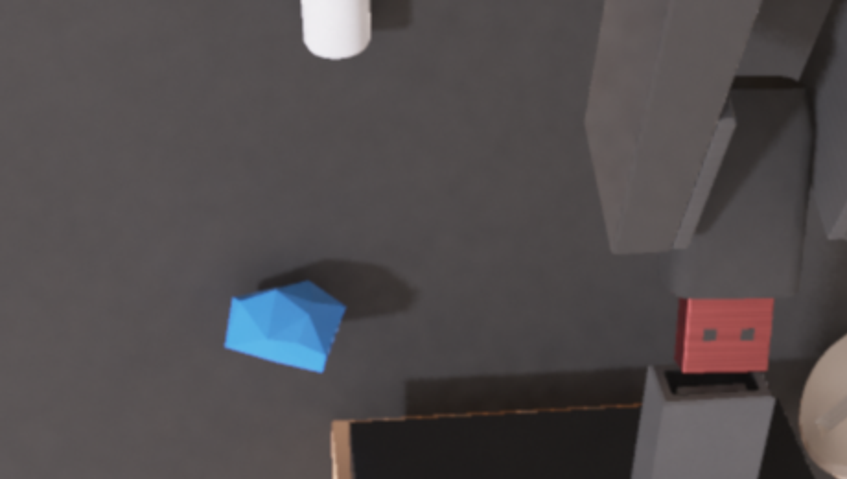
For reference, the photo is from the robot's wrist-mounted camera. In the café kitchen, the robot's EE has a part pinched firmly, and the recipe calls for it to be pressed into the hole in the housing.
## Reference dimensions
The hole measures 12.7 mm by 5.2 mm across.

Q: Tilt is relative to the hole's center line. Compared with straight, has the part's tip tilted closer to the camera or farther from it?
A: Closer to the camera.
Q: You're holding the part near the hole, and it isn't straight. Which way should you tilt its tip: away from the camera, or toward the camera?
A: away
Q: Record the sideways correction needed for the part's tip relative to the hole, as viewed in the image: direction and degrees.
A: Left, 5°
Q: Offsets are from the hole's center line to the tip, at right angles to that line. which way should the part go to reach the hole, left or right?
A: left
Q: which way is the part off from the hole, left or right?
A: right
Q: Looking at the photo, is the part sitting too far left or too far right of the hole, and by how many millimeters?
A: Too far right, 0.8 mm
